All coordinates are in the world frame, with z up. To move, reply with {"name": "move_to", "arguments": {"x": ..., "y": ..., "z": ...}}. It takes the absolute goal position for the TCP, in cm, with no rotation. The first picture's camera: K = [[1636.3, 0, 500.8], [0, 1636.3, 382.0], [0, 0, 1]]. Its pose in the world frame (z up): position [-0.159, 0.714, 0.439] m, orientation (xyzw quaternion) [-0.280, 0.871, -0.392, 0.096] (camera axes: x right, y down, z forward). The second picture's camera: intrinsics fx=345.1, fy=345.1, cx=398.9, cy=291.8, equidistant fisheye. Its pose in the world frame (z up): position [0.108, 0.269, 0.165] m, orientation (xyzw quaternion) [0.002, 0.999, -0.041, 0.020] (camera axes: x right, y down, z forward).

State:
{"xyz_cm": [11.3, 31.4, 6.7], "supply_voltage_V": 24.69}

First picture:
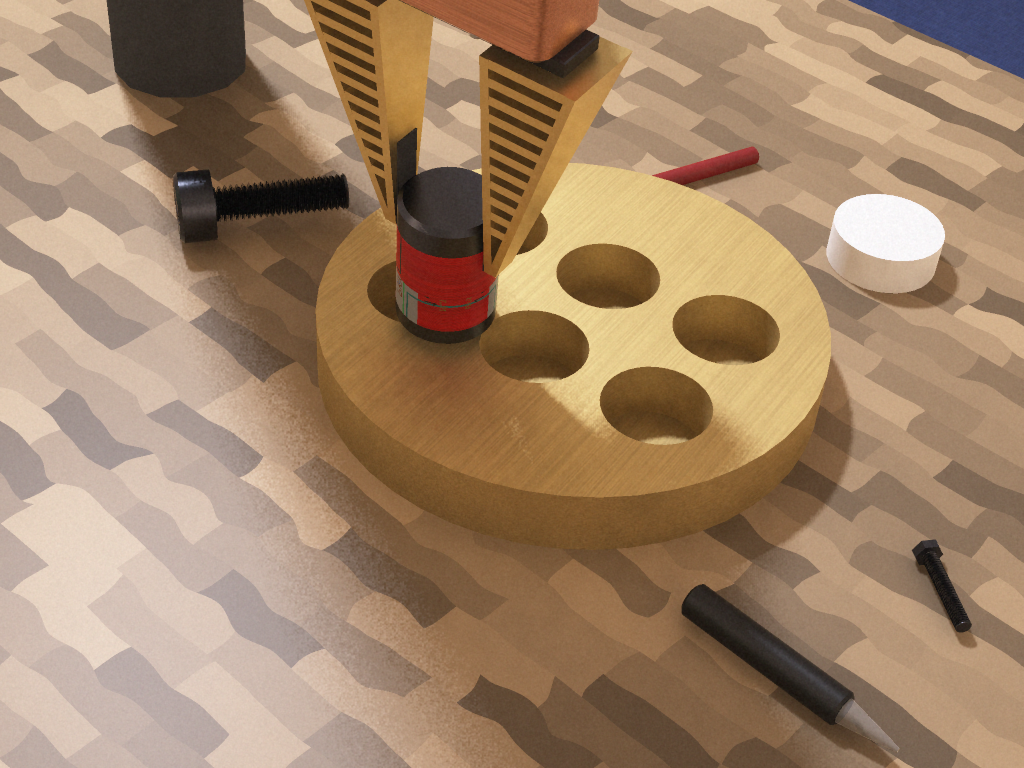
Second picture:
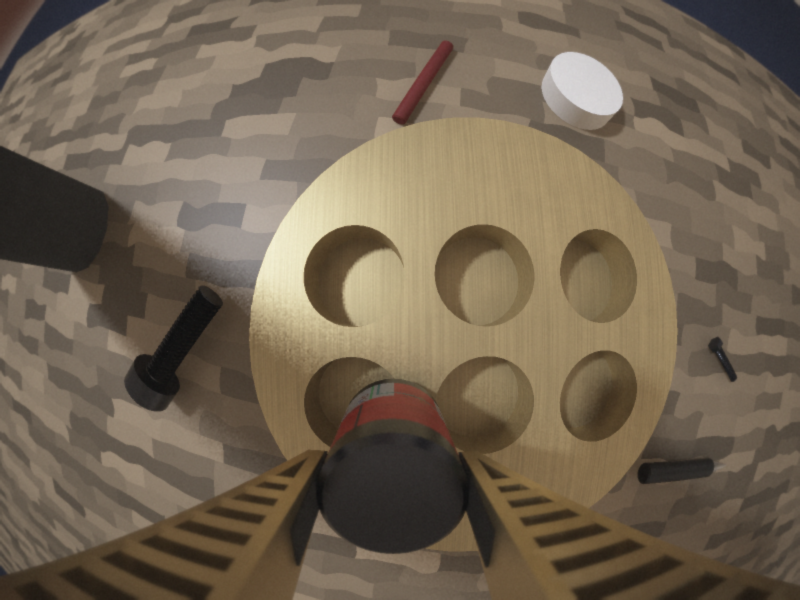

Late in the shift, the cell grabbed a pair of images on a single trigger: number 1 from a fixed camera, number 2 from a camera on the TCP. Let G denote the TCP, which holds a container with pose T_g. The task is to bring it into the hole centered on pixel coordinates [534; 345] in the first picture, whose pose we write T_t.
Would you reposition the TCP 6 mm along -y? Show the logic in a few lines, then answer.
Now at [11.3, 31.4, 6.7]
Move by [0.0, -0.6, 0.0]
x: 11.3 + 0.0 = 11.3
y: 31.4 - 0.6 = 30.8
z: 6.7 + 0.0 = 6.7
=> {"name": "move_to", "arguments": {"x": 11.3, "y": 30.8, "z": 6.7}}
